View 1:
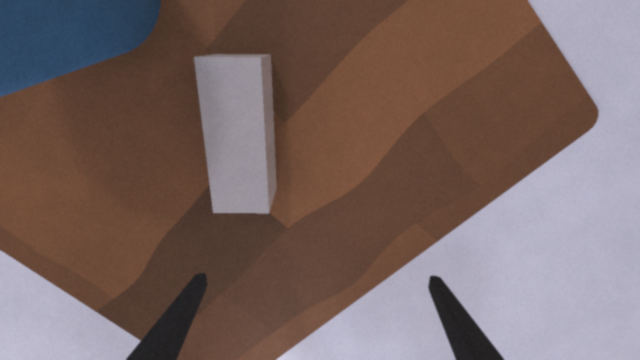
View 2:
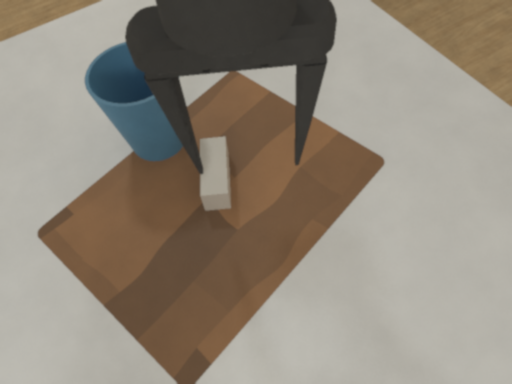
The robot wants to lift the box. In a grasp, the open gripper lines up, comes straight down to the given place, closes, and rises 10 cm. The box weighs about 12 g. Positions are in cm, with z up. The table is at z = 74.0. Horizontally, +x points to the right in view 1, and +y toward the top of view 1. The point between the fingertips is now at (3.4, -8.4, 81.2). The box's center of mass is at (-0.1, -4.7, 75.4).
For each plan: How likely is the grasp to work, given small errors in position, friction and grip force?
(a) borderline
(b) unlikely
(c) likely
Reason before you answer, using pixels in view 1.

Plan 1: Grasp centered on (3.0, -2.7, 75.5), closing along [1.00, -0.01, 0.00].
Open fingertips: (220, 88) and (397, 91)
Their height above the table: 1.5 cm
Way in: a finger hits the box at (211, 87).
Answer: b
